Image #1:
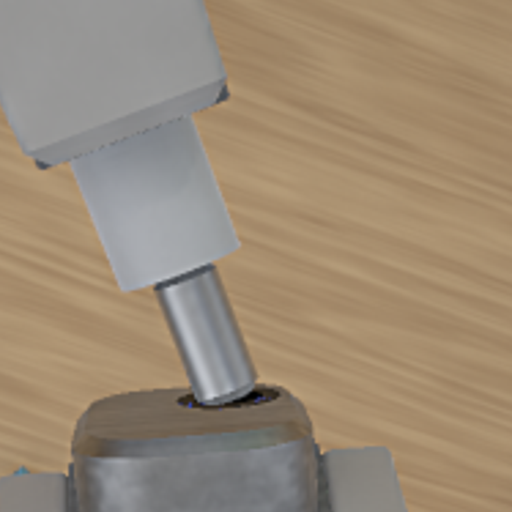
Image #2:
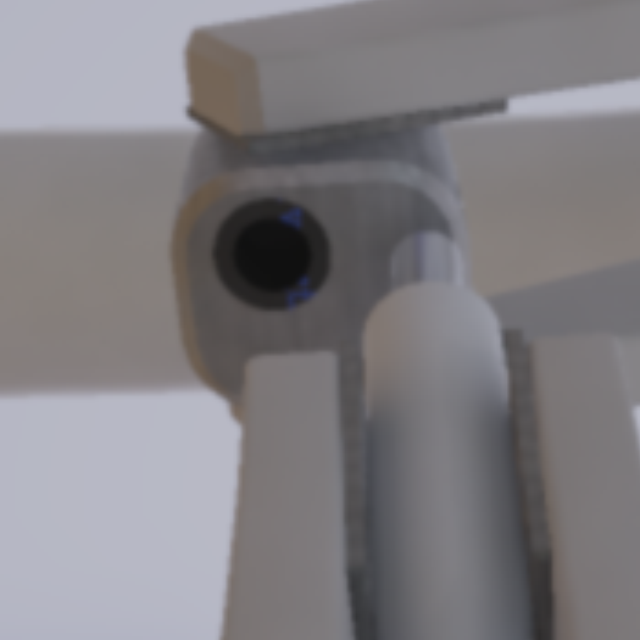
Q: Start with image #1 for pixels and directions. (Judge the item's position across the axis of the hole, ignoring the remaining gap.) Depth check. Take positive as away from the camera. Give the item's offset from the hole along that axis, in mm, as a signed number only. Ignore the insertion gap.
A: -12.1
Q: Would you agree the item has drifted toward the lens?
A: Yes
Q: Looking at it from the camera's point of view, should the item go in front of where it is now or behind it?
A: behind
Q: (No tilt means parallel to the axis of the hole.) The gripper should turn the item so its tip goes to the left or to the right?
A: So the tip goes to the left.
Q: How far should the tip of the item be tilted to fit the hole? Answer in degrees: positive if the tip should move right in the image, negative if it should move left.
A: -17°
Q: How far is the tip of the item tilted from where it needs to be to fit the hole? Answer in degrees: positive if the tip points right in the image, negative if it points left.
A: +17°
